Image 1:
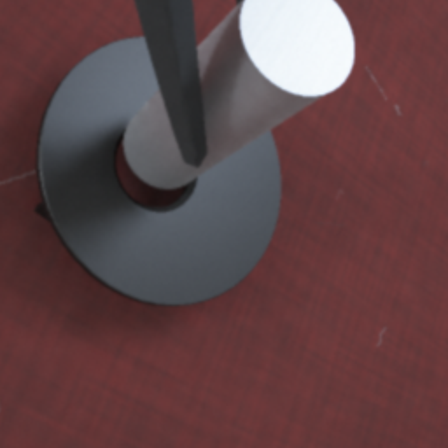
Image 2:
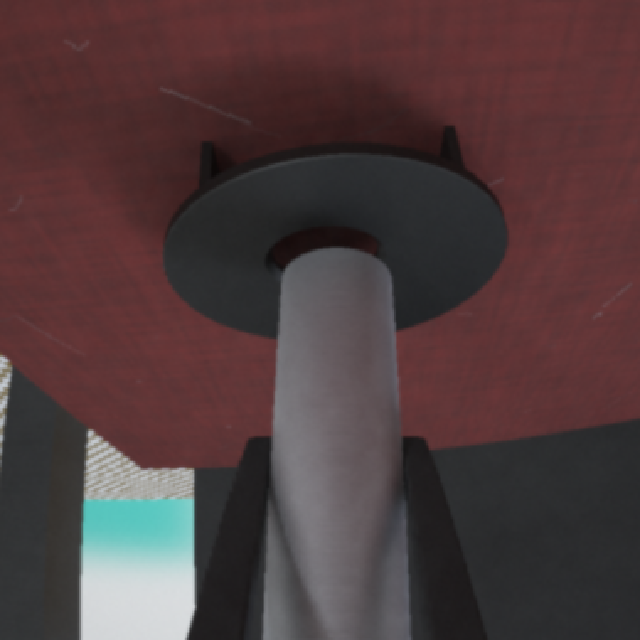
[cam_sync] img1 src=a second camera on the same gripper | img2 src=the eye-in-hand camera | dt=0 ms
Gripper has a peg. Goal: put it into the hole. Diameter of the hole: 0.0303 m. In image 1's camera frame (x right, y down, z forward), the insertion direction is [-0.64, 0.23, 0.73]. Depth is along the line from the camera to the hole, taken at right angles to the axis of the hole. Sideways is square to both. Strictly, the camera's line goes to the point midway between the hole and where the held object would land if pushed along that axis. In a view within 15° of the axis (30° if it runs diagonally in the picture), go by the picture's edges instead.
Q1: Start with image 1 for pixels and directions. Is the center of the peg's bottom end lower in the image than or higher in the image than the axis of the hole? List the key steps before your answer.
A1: Tip at [165, 146], hole at [157, 164]
Gap along the axis ≈ 10.0 mm
Pushed straight in, it lands at [151, 153]
Its miss has a component of 12.7 px toward the top of the picture
Scale that way ≈ 2.81 px/mm
Offset = 12.7 / 2.81 = 4.5 mm
So: higher

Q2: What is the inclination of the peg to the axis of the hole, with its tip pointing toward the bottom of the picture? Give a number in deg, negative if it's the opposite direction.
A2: 5

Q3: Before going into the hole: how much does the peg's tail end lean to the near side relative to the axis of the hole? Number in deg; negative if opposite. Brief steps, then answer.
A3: Tip at [165, 146]
50 mm back along its center line: [221, 98]
If it were straight, that would be at [246, 105]
The difference has a component of 18.5 px to the near side
At about 2.74 px/mm, that's 18.5 / 2.74 = 6.8 mm
Its tail end leans asin(6.8 / 50) = 8° that way, so its tip points to the far side
So: 8
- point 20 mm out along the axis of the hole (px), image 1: [184, 151]
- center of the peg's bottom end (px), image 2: [336, 284]
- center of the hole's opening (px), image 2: [325, 260]
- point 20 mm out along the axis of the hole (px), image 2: [330, 324]
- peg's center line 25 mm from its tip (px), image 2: [336, 363]
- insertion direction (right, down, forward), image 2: [-0.07, -0.83, 0.56]
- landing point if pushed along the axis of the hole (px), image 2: [334, 252]

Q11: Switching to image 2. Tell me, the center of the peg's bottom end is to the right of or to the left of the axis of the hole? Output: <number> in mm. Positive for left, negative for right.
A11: -2.5

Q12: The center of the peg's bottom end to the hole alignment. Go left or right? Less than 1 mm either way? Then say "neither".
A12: left
